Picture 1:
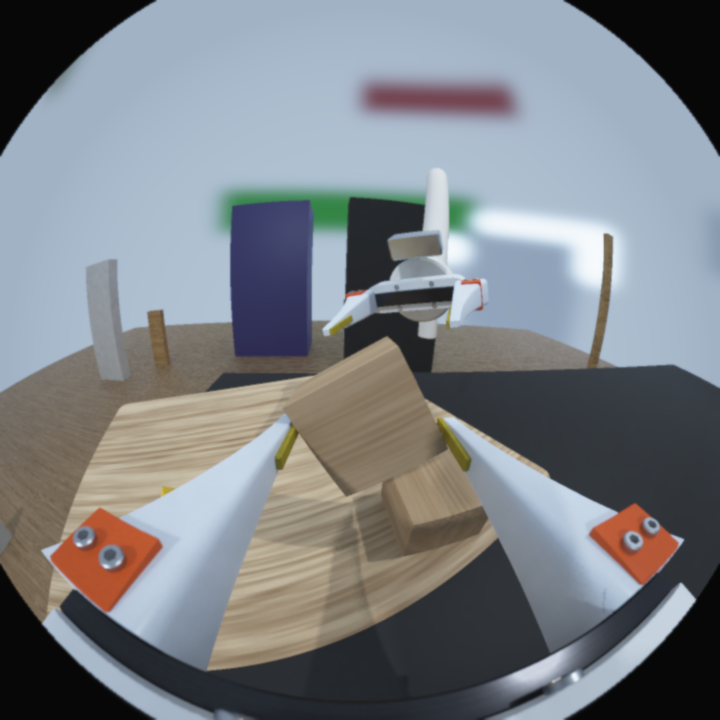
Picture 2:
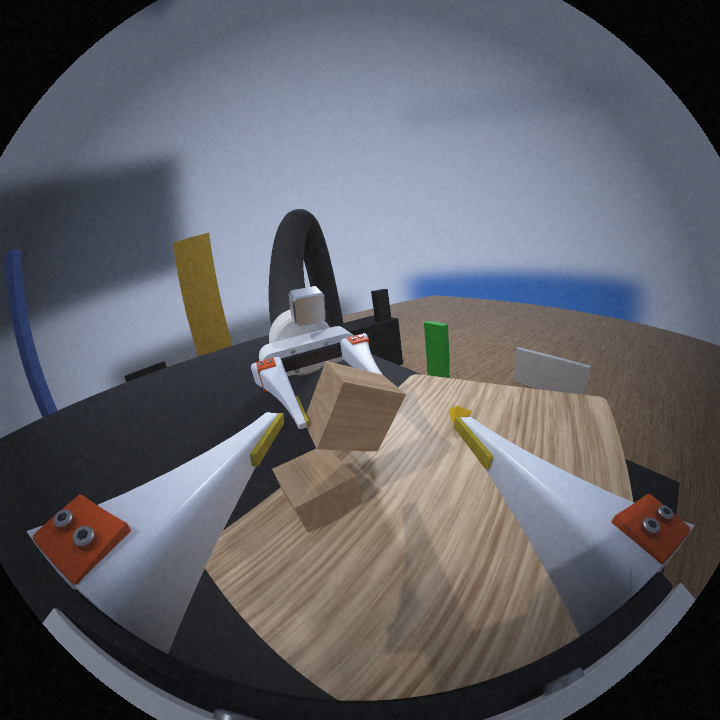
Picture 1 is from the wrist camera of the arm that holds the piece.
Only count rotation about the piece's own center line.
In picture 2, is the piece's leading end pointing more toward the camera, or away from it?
toward
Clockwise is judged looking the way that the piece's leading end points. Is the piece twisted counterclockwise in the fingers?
yes
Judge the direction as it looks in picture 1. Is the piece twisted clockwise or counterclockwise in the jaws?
counterclockwise
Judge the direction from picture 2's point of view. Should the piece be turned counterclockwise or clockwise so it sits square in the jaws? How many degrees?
30.6° counterclockwise
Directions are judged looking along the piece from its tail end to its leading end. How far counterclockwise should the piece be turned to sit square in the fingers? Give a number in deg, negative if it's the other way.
-30.6
